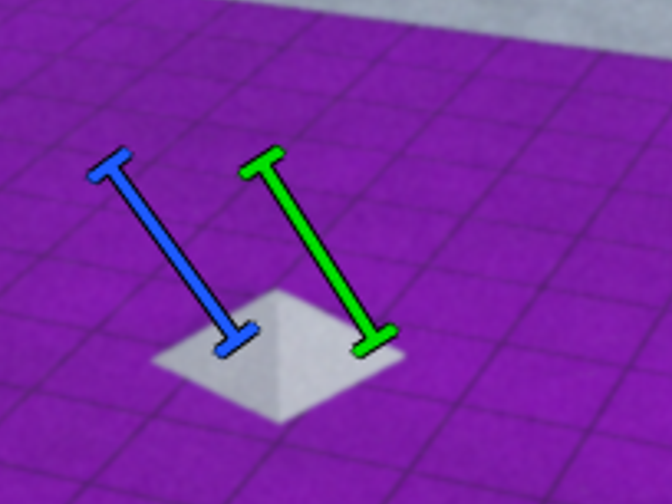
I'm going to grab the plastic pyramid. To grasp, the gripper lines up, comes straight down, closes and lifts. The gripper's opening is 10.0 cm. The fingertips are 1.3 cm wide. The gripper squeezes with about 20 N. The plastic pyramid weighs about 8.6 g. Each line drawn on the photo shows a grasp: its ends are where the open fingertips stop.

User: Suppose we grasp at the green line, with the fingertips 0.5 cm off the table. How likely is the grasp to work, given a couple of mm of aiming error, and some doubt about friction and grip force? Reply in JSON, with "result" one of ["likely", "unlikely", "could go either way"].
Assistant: {"result": "unlikely"}
